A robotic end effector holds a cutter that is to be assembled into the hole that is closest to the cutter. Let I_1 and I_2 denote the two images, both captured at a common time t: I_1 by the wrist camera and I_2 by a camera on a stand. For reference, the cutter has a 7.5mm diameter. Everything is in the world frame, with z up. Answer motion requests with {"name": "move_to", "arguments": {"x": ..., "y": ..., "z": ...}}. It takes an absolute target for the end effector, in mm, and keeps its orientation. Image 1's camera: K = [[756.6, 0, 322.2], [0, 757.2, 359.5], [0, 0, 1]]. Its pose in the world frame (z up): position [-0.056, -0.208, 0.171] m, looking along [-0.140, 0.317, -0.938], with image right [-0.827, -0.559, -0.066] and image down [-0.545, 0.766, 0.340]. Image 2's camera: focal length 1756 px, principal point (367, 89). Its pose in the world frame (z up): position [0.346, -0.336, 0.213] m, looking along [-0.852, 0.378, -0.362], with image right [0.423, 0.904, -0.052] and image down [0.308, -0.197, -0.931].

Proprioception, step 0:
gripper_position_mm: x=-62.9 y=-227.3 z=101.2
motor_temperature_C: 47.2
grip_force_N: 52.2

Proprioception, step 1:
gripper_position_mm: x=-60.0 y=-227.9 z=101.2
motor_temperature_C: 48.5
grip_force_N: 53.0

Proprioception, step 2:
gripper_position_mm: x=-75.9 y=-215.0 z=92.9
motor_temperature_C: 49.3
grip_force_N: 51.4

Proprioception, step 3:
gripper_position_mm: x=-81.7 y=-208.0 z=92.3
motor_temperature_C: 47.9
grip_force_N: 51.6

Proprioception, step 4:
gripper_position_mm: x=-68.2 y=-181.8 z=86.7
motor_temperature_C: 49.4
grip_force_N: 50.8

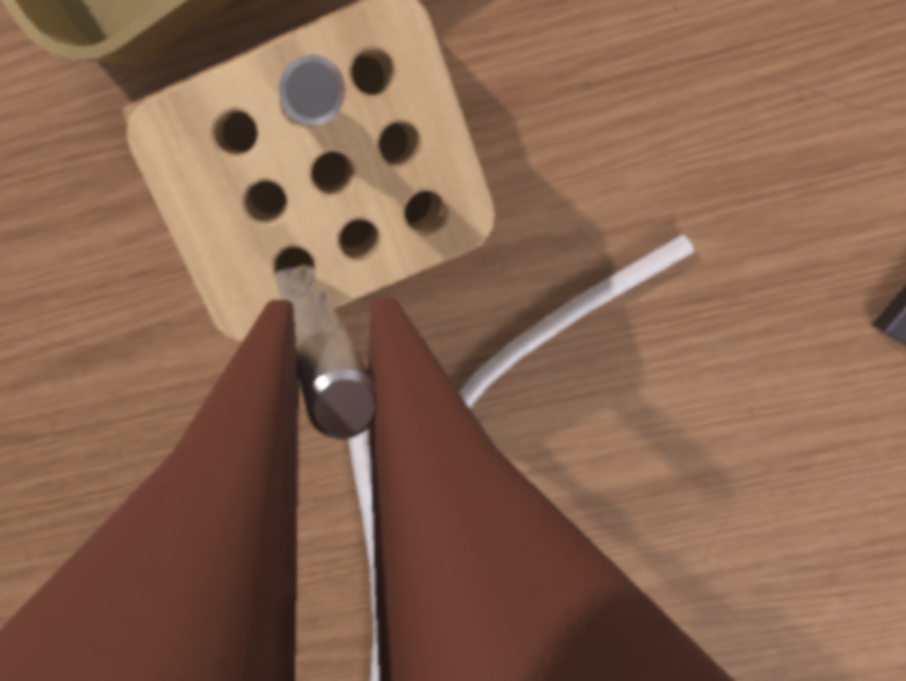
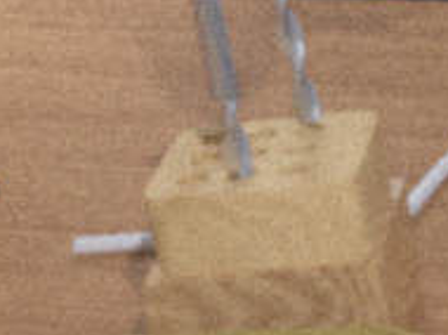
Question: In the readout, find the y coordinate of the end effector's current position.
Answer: -181.8 mm
